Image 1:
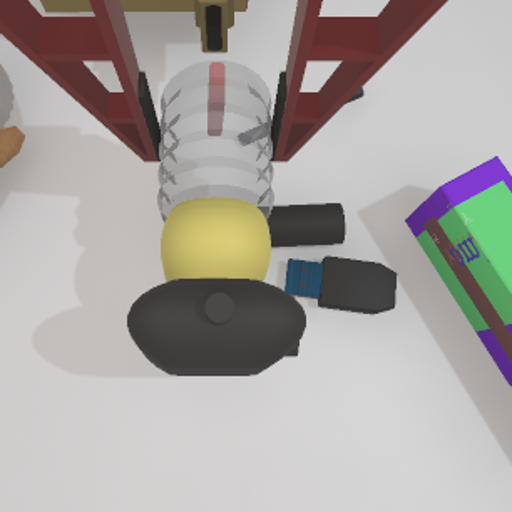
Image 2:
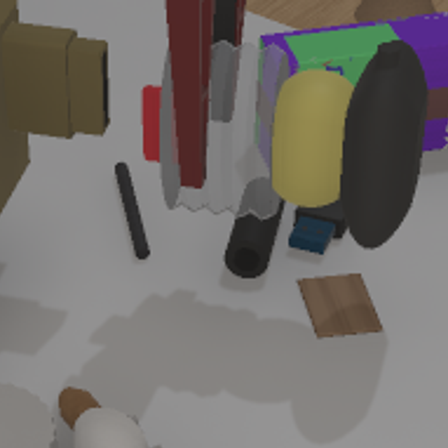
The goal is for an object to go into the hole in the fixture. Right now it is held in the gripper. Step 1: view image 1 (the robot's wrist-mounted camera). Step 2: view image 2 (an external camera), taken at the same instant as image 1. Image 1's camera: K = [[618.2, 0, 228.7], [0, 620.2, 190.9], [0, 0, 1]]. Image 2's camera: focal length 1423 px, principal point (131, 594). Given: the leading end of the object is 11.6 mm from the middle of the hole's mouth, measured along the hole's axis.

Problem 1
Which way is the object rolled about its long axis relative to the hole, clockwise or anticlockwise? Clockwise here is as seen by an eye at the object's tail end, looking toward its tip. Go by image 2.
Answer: Clockwise

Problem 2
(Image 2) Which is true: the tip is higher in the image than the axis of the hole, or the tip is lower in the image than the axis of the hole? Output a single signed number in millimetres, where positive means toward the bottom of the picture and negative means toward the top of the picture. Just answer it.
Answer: 7.8

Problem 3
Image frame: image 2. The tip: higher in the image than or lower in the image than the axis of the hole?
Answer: Lower

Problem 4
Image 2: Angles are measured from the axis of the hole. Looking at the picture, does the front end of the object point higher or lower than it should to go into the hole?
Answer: lower

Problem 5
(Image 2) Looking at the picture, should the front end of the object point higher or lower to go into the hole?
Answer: higher

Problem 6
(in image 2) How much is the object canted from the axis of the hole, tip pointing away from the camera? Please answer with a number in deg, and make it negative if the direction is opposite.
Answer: 1

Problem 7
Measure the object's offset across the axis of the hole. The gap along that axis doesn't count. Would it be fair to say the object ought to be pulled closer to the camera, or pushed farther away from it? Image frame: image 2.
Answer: pulled

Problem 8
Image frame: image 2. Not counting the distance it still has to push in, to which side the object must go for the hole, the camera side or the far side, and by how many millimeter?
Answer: To the camera side, 5.2 mm.
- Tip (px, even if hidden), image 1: (215, 82)
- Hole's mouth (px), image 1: (213, 29)
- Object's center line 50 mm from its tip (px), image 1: (215, 250)
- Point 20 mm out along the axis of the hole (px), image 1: (213, 94)
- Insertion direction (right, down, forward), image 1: [-0.01, -0.95, 0.30]
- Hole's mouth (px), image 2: (105, 89)
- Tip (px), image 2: (144, 123)
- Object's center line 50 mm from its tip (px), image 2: (312, 139)
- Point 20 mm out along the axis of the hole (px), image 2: (172, 98)
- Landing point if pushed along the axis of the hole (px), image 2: (106, 118)
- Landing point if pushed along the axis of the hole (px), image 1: (216, 47)
